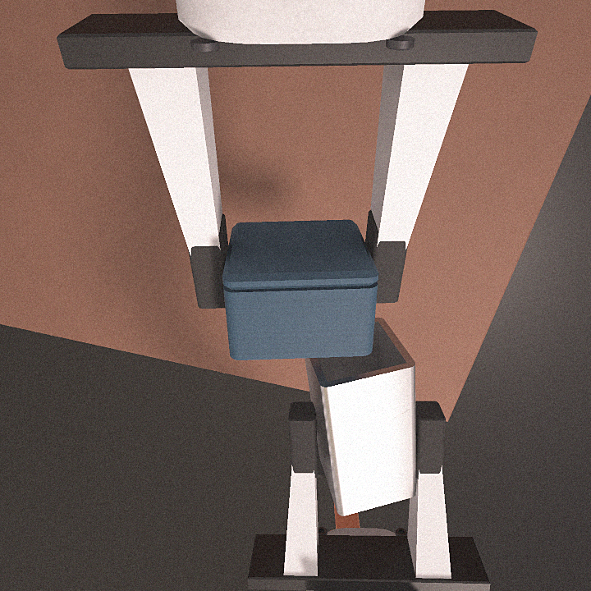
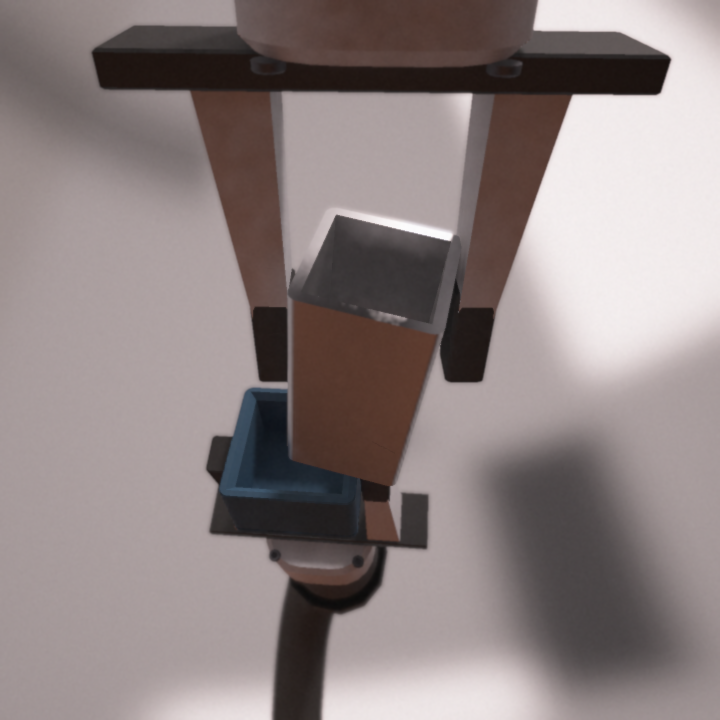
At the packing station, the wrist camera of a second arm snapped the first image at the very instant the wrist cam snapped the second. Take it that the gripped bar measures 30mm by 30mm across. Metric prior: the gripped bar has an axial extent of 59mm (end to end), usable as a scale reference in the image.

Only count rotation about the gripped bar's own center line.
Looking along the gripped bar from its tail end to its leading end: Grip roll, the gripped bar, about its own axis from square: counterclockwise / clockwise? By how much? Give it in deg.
14 degrees clockwise
